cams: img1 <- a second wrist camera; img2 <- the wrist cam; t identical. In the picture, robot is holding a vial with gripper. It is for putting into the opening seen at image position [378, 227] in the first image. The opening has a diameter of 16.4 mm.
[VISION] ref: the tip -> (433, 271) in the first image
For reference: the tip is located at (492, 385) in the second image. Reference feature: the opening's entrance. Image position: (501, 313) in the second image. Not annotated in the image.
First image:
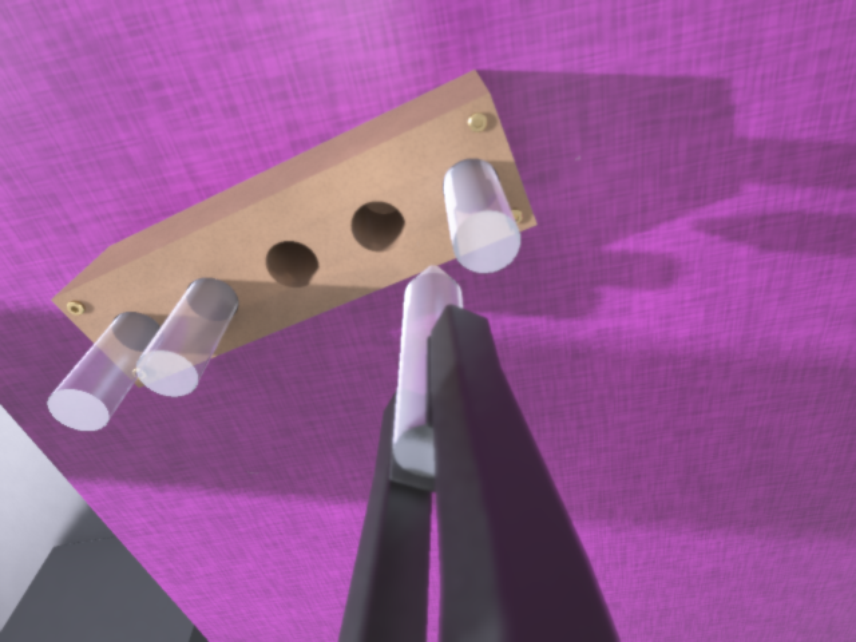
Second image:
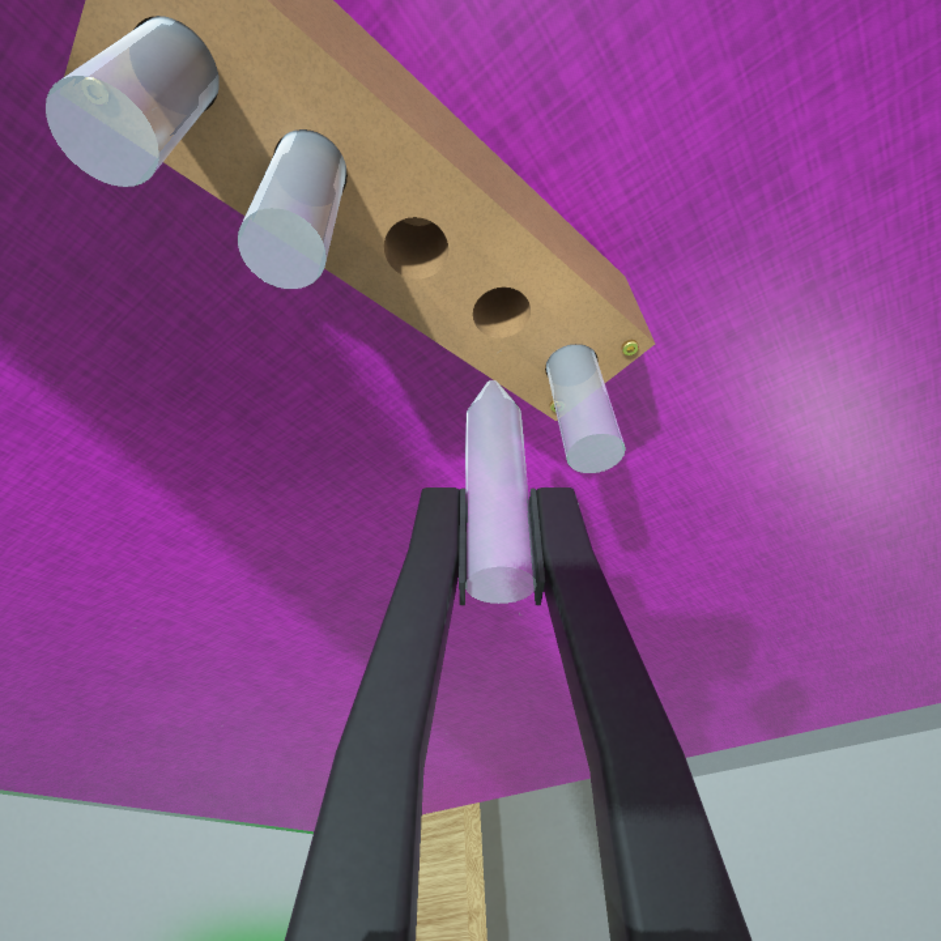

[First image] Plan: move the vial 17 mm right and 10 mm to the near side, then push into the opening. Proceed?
Not yet. That move goes the wrong way. Tilt the vial's back end 2° to the near side, pivoting on its tip. Shift the vial 17 mm left and 10 mm to the near side. Then push it straight in.
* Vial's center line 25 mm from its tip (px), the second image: (494, 445)
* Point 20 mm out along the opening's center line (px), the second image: (508, 357)
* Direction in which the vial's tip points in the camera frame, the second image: [0.00, -0.74, 0.67]
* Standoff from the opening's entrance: 8 mm
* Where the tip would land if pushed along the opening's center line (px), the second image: (490, 367)
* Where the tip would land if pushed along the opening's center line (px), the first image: (432, 258)
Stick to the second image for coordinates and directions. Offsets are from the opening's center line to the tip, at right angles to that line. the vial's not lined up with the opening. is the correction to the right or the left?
to the right
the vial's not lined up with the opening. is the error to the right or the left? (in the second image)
to the left
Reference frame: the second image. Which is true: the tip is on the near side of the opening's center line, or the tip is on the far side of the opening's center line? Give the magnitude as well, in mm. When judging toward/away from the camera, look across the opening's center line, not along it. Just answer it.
Far side, 18 mm
